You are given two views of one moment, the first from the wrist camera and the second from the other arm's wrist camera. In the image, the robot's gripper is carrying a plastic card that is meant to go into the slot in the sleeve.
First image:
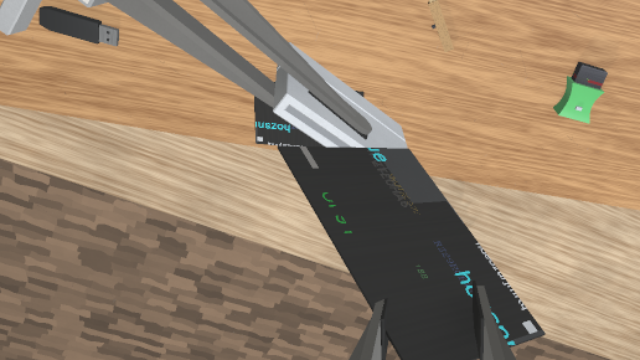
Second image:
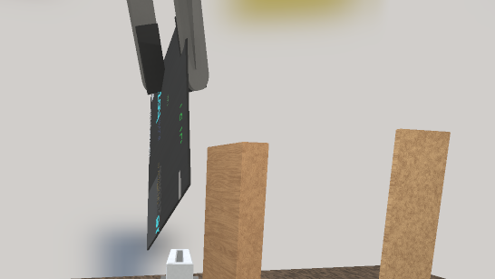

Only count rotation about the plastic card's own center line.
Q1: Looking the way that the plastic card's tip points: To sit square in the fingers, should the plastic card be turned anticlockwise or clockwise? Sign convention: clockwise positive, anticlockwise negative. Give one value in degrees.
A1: -33
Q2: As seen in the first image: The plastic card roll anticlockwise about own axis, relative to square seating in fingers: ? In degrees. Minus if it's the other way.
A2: -33
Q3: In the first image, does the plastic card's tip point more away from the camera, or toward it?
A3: Away
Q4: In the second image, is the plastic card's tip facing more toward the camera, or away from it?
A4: Toward
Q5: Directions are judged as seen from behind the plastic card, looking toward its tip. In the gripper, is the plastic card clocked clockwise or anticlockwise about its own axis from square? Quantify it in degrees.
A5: 33° clockwise
